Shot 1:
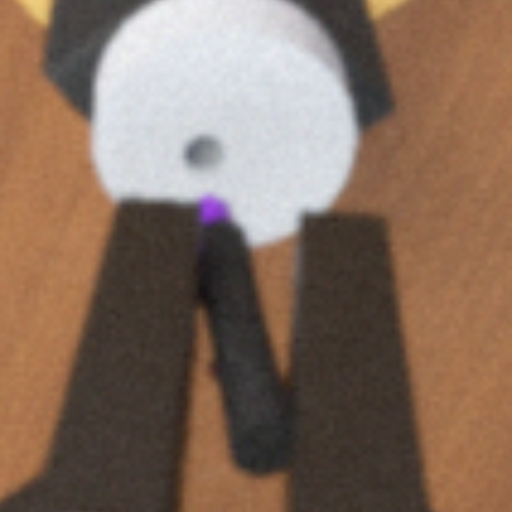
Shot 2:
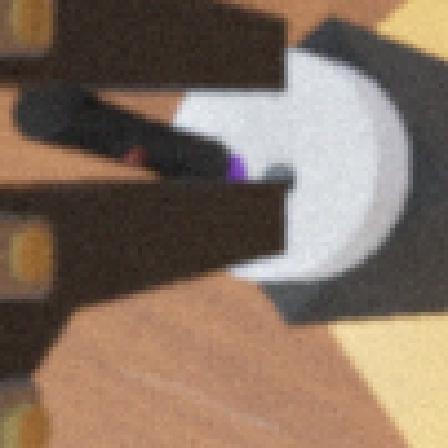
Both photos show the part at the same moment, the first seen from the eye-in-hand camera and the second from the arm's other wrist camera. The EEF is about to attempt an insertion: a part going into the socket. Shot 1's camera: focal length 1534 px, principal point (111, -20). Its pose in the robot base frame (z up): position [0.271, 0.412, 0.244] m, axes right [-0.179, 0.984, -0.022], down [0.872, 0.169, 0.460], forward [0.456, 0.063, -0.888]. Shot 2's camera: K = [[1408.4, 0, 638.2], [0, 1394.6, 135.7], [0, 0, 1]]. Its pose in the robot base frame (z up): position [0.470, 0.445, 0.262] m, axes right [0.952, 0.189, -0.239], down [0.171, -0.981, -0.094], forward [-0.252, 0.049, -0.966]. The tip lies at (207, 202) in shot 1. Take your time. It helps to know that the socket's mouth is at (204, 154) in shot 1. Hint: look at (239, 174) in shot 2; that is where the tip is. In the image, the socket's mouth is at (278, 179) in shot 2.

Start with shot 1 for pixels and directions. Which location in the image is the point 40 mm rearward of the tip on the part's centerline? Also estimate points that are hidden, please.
(266, 447)
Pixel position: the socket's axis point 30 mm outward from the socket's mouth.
(213, 310)
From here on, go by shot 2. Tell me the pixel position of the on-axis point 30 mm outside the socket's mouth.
(155, 163)
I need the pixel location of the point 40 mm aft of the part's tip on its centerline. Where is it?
(43, 109)
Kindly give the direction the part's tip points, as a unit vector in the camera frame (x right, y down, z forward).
[0.24, 0.20, 0.95]
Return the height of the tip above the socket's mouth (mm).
10.5 mm
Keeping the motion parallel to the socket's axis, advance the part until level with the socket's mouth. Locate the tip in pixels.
(278, 179)
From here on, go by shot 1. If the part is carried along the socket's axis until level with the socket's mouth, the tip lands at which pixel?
(204, 153)
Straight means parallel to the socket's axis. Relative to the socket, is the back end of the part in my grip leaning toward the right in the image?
Yes
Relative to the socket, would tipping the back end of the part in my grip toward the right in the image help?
No
